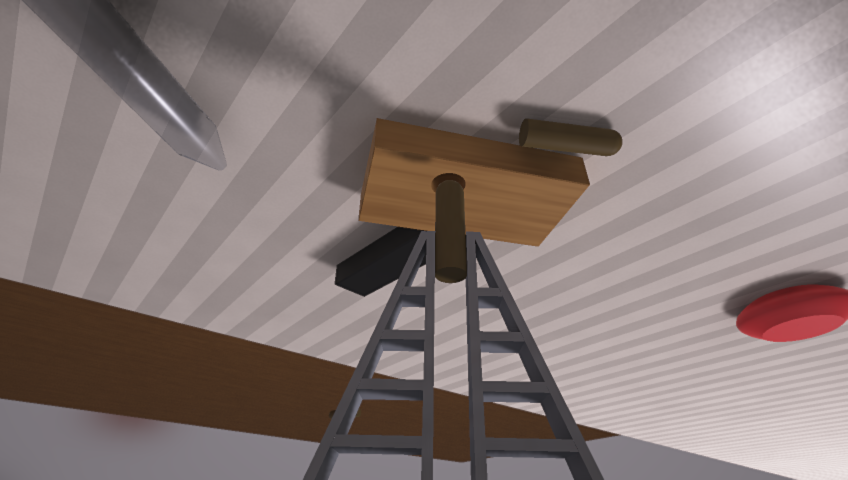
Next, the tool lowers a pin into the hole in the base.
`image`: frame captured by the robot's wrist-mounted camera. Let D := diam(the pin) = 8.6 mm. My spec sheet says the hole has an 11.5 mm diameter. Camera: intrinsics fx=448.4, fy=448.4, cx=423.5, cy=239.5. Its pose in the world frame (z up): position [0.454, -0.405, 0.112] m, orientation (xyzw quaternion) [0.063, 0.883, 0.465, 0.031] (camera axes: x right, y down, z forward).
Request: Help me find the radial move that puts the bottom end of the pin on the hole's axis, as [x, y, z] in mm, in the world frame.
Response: [0.9, 7.8, 0.0]

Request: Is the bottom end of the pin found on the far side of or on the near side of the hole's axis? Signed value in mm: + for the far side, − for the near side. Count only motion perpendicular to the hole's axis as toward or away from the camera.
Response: -7.8

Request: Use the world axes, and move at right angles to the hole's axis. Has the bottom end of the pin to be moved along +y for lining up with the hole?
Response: Yes

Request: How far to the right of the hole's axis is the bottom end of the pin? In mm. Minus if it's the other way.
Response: 0.4

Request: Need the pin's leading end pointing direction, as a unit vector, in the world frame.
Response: [-0.02, 0.01, -1.00]

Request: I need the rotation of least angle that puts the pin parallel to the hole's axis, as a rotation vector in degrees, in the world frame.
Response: [-1, -1, 0]
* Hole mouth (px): x=448, y=184
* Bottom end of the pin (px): x=449, y=183
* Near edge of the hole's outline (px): x=447, y=172
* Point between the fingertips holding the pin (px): x=450, y=237
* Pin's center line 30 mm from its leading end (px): x=450, y=267
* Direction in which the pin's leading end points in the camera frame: [0.02, -0.82, 0.57]
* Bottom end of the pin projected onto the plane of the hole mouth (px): x=448, y=168
